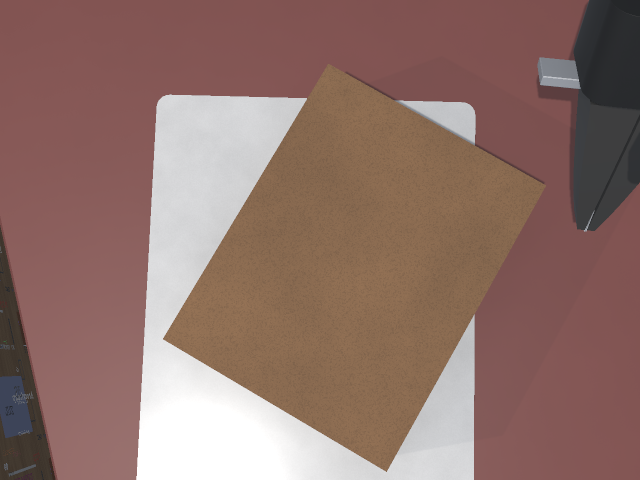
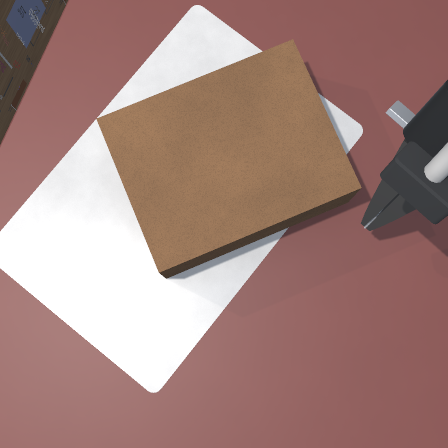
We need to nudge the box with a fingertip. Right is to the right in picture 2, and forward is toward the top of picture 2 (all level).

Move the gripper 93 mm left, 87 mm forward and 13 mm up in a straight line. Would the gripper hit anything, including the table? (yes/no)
yes
